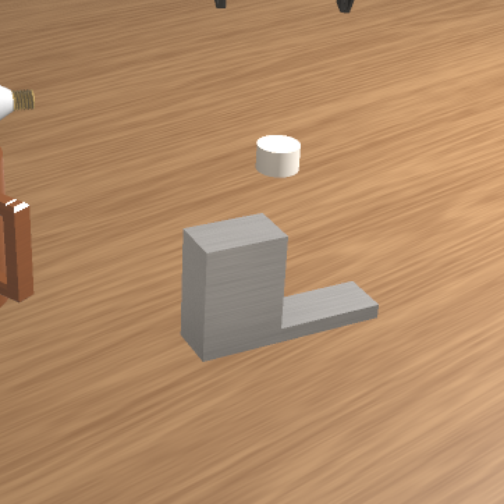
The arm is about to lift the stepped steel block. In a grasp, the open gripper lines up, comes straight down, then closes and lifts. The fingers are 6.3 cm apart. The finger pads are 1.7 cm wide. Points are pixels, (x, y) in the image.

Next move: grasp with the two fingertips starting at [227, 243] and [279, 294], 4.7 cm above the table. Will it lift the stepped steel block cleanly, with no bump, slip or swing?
Yes
